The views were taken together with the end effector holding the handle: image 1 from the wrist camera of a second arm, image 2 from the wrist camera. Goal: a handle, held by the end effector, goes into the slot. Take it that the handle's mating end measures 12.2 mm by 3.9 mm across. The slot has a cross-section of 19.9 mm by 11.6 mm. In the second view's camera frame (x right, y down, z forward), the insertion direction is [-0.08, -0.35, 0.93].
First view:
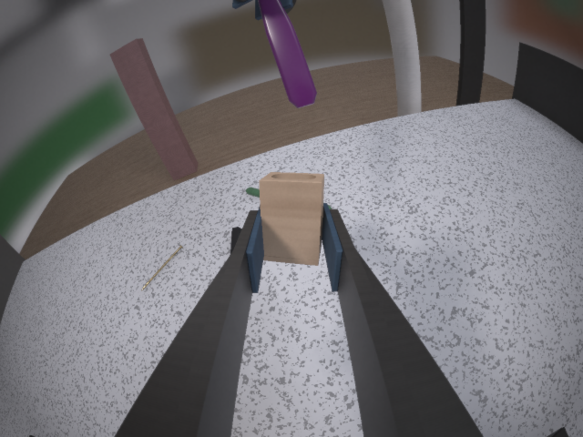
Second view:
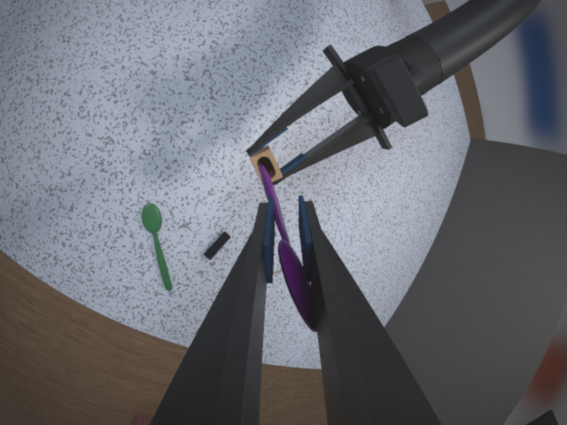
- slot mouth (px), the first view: (293, 176)
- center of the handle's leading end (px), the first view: (305, 105)
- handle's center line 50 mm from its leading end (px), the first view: (271, 8)
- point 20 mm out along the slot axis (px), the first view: (293, 130)
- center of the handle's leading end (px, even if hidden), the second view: (263, 169)
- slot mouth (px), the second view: (266, 168)
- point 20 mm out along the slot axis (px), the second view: (266, 173)
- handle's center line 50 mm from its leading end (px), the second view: (276, 212)
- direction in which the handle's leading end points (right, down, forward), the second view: [-0.21, -0.58, 0.78]
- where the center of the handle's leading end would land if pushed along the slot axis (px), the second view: (263, 162)
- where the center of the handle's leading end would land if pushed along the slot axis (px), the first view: (305, 176)

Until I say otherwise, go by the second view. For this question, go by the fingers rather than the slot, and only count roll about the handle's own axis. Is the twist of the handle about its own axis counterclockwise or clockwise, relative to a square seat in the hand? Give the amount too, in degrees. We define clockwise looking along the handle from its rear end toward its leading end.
counterclockwise, 25 degrees

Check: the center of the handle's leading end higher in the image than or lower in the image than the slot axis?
higher

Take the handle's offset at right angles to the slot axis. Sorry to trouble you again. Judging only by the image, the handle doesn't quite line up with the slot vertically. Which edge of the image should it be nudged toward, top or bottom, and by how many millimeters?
Bottom, 5 mm

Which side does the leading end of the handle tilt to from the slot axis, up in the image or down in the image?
up

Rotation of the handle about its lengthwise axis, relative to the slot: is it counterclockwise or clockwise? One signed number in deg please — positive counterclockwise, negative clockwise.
5

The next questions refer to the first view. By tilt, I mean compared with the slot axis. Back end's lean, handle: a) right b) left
b

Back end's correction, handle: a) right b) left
a
